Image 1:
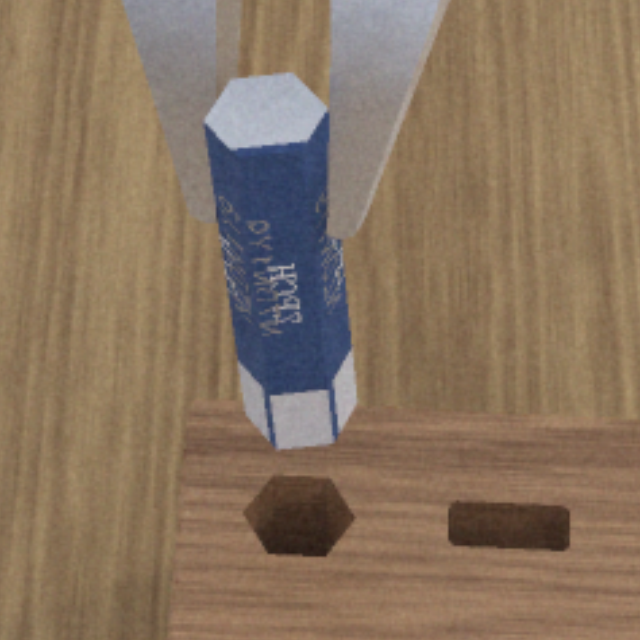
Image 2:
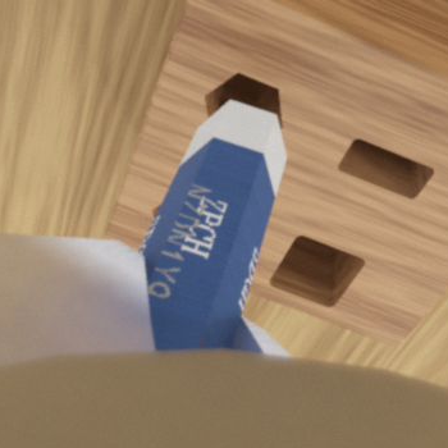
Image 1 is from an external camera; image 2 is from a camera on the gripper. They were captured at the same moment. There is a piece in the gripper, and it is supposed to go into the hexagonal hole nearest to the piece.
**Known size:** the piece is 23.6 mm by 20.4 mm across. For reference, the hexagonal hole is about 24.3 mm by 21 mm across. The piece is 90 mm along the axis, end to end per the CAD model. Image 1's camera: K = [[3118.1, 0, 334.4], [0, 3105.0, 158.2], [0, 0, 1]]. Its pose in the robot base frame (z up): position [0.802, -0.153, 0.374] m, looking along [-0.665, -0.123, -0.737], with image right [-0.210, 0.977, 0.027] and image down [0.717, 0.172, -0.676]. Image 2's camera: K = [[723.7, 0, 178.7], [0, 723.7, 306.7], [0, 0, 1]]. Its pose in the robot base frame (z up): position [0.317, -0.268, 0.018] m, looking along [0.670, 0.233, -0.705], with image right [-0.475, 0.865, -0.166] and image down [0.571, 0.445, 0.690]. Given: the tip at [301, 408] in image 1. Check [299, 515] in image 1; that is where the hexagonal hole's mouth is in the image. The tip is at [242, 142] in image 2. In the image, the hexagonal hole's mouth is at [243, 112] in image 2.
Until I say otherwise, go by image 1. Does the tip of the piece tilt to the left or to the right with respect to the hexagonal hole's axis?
Right
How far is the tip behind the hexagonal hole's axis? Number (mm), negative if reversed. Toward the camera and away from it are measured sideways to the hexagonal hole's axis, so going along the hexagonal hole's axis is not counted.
+7
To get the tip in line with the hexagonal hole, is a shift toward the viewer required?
Yes
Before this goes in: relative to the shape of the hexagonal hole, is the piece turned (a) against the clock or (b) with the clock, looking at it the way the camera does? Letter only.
a
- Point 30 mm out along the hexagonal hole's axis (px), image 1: [301, 430]
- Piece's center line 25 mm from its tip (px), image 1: [292, 333]
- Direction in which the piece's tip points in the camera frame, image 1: [0.07, 0.67, 0.74]
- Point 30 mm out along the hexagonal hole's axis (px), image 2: [231, 170]
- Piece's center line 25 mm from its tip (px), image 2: [221, 197]
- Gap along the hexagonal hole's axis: 28 mm
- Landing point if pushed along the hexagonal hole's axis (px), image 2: [252, 89]
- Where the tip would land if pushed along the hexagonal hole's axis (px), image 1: [299, 487]
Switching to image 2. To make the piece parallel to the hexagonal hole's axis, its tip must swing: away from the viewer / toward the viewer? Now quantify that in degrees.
0.7° toward
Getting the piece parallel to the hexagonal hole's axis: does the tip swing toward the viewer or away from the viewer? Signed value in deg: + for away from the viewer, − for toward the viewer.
-0.7
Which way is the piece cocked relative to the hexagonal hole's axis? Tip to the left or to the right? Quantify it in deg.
5.3° right
